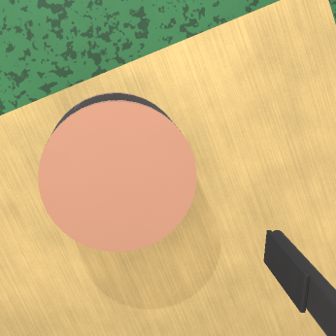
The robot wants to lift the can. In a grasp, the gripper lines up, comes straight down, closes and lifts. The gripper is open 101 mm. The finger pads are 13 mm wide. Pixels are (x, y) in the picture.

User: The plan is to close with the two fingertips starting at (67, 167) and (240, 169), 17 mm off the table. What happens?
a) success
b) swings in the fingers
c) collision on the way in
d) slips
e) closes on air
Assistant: c
